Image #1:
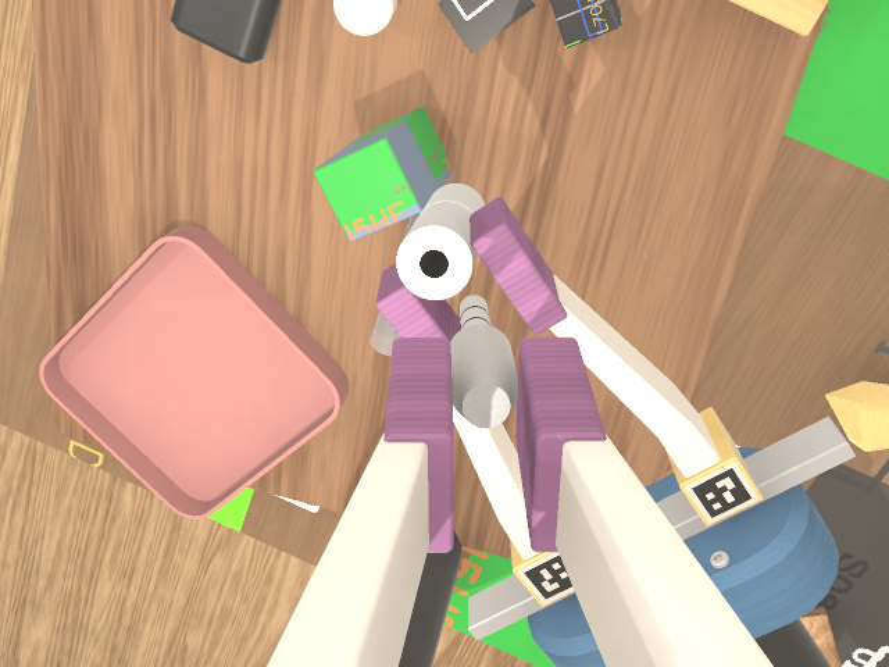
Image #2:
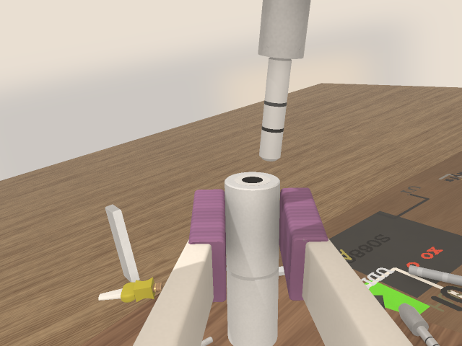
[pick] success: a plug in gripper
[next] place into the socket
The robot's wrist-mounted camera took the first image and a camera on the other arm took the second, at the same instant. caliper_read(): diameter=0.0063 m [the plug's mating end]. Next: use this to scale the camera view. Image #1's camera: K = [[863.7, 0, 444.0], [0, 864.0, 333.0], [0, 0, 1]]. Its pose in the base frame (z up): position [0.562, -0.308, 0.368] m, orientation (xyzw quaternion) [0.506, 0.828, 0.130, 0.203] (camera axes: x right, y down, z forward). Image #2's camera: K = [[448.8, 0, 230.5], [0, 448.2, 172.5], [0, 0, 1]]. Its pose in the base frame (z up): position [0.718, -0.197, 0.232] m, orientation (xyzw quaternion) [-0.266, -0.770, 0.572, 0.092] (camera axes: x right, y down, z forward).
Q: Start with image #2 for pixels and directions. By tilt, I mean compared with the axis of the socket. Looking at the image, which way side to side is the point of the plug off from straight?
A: Left
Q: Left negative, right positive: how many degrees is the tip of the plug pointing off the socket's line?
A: -5°
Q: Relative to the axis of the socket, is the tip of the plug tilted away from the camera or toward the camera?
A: away
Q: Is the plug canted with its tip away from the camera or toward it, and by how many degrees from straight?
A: Tip away from the camera, 3°
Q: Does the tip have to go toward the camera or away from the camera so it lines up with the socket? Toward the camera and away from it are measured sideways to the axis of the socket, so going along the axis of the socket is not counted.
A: away
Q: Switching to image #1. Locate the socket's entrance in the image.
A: x=434, y=263
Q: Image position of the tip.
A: x=473, y=307
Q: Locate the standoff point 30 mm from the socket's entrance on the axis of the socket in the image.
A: x=417, y=301
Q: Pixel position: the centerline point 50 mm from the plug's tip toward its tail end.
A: x=484, y=395
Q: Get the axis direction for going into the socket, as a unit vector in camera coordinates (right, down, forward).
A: [0.10, -0.33, 0.94]
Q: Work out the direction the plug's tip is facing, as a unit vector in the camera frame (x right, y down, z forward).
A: [-0.01, -0.34, 0.94]
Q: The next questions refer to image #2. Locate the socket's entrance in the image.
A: x=252, y=179
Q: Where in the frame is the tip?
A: x=269, y=158
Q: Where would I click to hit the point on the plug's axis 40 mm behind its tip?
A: x=284, y=17
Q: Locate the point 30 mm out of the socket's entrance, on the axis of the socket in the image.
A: x=252, y=87
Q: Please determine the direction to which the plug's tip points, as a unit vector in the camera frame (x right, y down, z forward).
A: [-0.07, 0.93, 0.36]
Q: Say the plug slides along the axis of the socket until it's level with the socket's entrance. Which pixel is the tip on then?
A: x=269, y=191
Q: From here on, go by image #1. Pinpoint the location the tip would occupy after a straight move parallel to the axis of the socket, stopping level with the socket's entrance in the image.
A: x=476, y=293
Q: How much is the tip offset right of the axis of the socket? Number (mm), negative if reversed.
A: 12
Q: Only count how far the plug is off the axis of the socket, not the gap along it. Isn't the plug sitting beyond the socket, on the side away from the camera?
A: Yes
